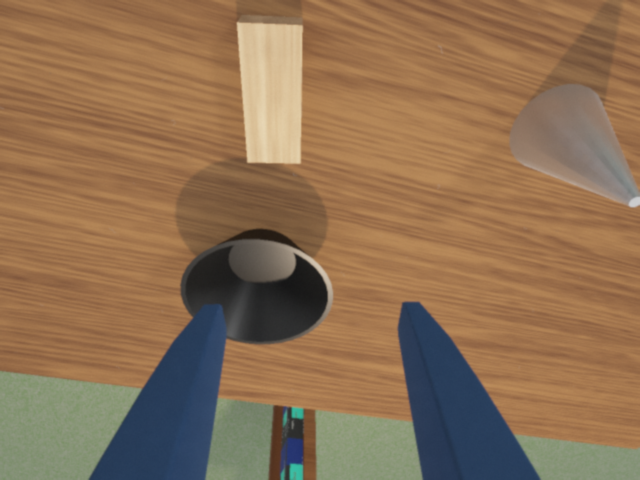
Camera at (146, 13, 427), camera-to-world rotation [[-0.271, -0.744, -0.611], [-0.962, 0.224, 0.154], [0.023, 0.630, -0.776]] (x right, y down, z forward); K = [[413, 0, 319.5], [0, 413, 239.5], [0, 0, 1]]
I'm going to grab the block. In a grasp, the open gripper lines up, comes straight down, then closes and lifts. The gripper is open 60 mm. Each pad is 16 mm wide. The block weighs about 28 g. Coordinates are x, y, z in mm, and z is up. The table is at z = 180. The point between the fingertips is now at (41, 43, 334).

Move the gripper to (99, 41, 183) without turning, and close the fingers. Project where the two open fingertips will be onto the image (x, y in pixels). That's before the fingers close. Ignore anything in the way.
(227, 31) and (338, 31)

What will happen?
It's held firmly, and lifts cleanly.
